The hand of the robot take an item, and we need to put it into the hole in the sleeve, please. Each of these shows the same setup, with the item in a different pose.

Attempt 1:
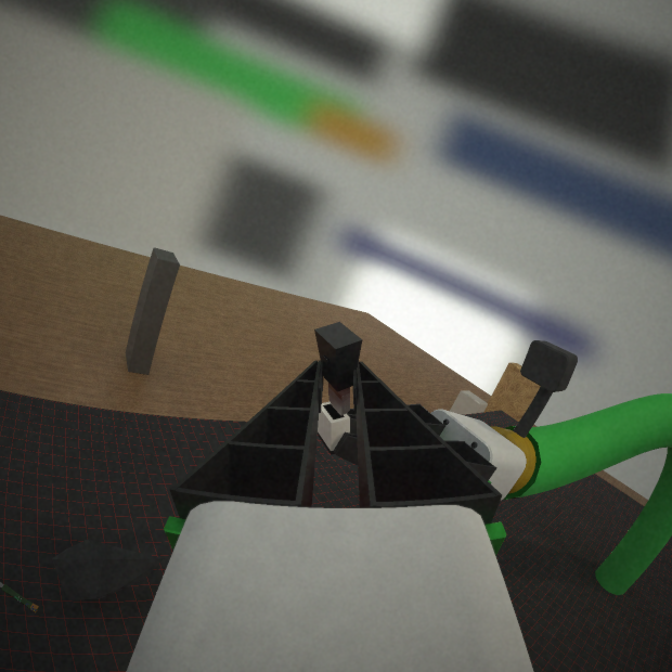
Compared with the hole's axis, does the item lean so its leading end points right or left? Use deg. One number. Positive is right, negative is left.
1.7
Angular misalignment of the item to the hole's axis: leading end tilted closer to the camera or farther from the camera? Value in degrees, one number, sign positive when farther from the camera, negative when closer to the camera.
8.2
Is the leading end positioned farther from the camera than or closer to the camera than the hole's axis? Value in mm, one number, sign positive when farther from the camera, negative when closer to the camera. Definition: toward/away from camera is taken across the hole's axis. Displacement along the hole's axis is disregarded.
-7.6
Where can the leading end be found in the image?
(339, 409)
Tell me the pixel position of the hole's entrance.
(333, 411)
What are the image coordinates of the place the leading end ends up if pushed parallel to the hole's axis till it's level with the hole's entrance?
(339, 419)
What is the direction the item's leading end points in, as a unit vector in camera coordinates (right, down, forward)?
[0.03, 0.92, 0.39]

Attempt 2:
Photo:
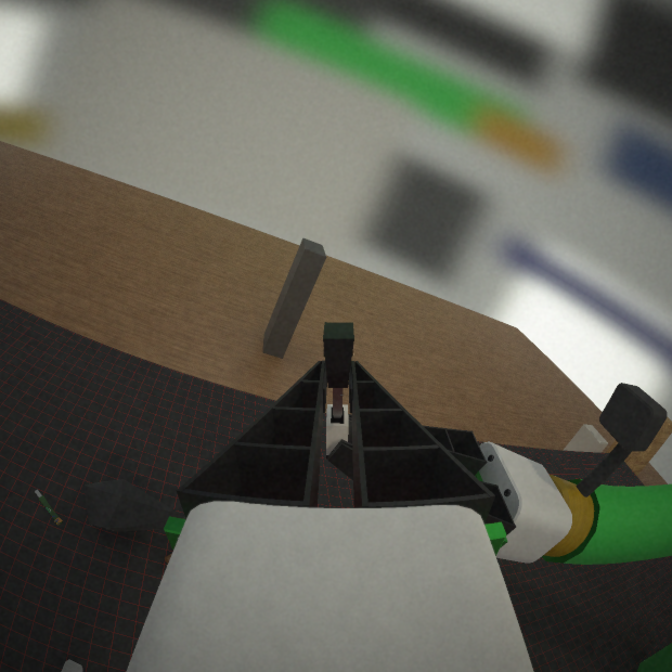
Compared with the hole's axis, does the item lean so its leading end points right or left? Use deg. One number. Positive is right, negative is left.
0.0
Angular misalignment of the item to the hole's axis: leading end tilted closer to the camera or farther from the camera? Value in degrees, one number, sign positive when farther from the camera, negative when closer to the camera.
0.0
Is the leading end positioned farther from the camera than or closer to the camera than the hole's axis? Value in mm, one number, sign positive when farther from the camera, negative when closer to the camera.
0.0
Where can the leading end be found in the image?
(337, 412)
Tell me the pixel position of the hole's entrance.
(337, 414)
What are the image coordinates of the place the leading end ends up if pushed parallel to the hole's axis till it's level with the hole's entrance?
(337, 414)
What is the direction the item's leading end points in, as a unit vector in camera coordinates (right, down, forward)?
[-0.01, 0.97, 0.26]

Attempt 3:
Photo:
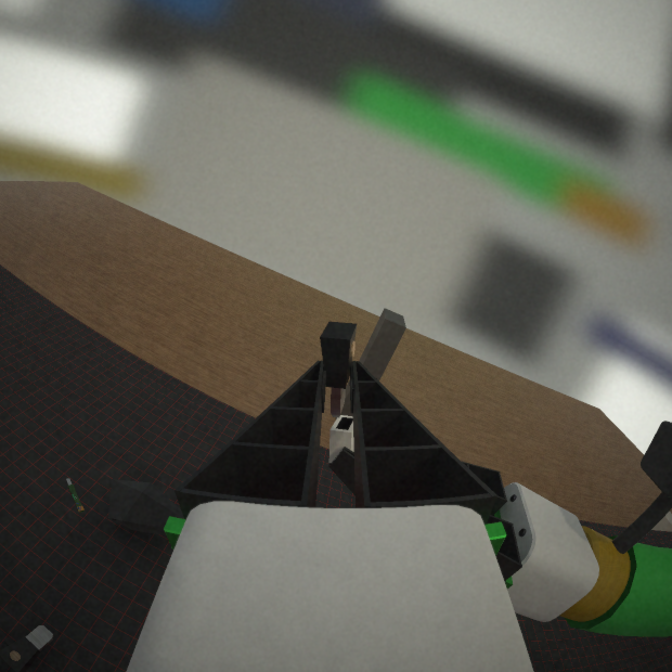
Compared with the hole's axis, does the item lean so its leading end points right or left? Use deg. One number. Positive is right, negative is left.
0.6
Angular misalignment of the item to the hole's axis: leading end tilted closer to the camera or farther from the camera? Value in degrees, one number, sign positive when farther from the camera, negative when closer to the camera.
11.2
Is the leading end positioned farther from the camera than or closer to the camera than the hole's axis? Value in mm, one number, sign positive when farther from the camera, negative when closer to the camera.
-0.6
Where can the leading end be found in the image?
(337, 412)
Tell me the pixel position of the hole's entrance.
(345, 423)
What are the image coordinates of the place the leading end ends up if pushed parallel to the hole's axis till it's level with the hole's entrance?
(337, 423)
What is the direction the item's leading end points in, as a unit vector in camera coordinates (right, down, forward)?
[-0.01, 0.97, 0.26]

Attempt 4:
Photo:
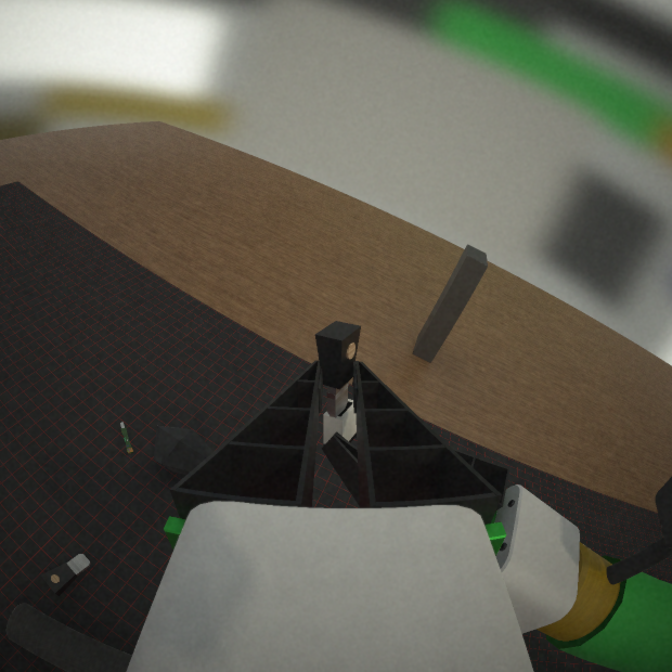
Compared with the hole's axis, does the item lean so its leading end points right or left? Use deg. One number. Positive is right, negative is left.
0.0
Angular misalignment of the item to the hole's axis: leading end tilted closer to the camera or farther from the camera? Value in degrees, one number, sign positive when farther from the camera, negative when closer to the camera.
0.0
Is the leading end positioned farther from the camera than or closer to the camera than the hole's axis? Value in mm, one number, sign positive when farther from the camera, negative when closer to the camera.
-4.6
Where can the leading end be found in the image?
(337, 412)
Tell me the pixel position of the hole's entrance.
(341, 408)
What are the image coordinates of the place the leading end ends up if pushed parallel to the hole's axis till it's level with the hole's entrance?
(337, 412)
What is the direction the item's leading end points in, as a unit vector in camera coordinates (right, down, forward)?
[-0.01, 0.97, 0.26]

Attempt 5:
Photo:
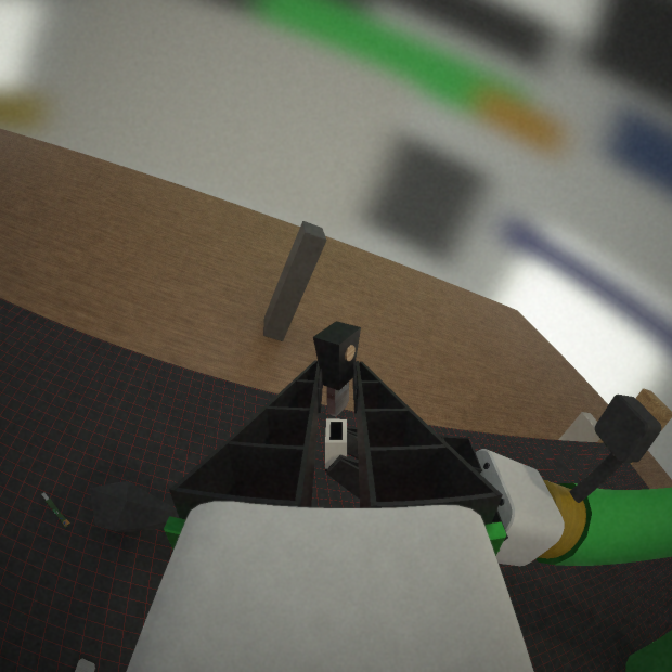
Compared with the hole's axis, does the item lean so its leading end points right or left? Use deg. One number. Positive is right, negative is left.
1.2
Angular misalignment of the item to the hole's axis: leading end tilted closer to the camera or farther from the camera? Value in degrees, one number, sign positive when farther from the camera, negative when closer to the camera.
0.9
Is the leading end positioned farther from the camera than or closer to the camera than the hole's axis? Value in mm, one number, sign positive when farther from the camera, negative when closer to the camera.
3.1
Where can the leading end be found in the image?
(338, 410)
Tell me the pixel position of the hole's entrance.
(336, 430)
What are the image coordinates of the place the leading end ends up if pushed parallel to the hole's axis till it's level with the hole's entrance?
(337, 426)
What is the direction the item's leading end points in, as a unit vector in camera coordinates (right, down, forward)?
[0.02, 0.95, 0.32]

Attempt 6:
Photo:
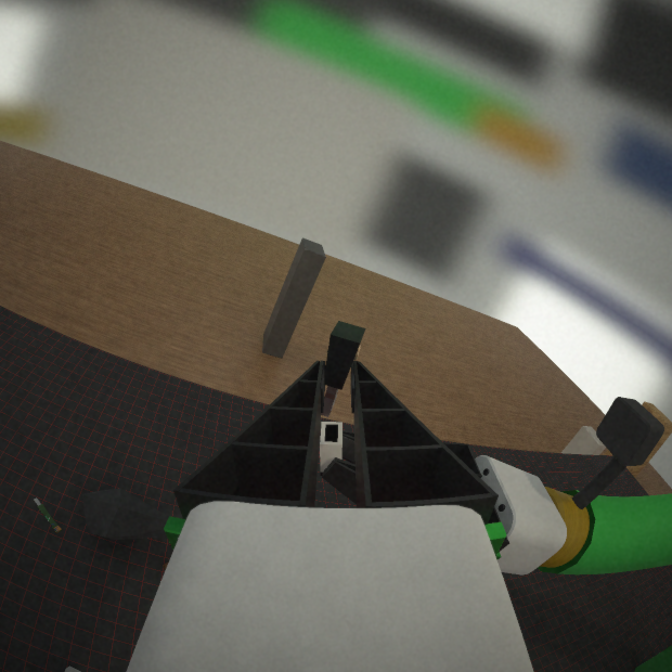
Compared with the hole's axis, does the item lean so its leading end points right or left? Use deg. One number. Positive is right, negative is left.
-12.8
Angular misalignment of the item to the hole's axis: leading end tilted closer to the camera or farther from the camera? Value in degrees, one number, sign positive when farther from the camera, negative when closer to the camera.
-0.1
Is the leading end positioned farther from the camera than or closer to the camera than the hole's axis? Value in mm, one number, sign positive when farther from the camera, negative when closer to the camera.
5.0
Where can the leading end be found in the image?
(326, 411)
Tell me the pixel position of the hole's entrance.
(331, 432)
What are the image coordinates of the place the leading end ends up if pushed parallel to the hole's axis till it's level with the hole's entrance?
(326, 427)
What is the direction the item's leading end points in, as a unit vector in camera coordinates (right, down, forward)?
[-0.23, 0.94, 0.25]

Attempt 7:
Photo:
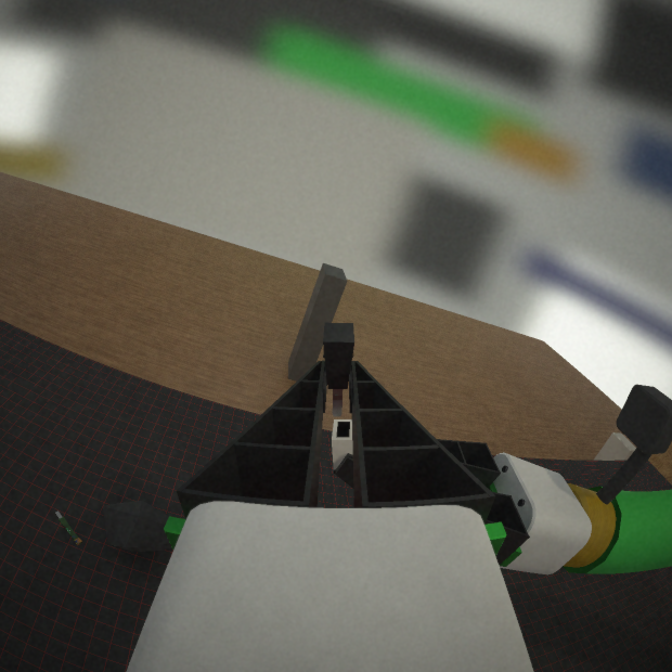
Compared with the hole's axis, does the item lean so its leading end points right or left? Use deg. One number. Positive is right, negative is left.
-3.7
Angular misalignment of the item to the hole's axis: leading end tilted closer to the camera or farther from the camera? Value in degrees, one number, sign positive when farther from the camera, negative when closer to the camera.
7.7
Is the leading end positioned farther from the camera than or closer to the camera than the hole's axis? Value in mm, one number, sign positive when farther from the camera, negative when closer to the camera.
3.3
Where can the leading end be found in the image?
(337, 410)
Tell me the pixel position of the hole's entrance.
(343, 429)
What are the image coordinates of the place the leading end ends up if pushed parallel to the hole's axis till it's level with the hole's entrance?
(338, 426)
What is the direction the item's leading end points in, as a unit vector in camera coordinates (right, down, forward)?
[-0.01, 0.95, 0.32]

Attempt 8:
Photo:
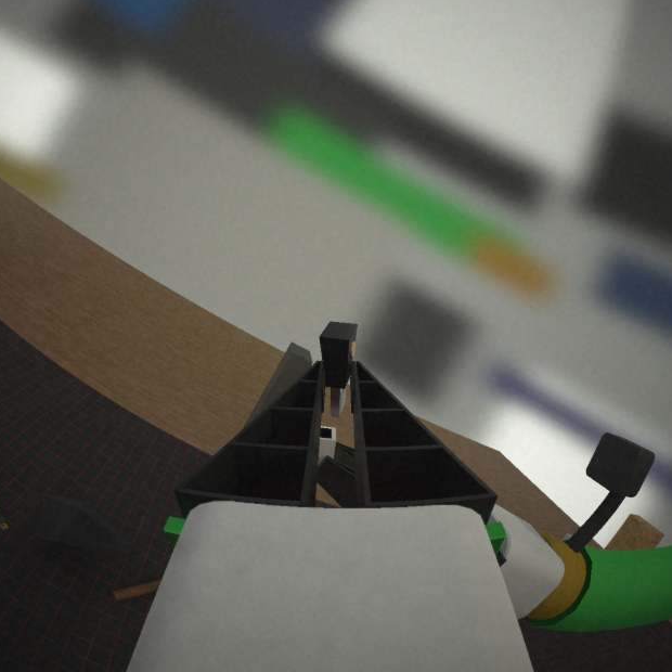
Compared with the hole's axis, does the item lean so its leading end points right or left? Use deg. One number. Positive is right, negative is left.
5.4
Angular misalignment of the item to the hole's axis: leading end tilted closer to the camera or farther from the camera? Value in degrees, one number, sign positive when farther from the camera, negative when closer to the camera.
18.0
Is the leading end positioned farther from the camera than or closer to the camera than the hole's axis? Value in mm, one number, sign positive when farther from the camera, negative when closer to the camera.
1.2
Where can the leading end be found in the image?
(337, 412)
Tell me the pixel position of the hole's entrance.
(325, 432)
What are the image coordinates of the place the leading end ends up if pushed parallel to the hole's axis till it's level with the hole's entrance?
(335, 433)
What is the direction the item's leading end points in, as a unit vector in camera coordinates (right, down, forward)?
[-0.01, 0.97, 0.26]
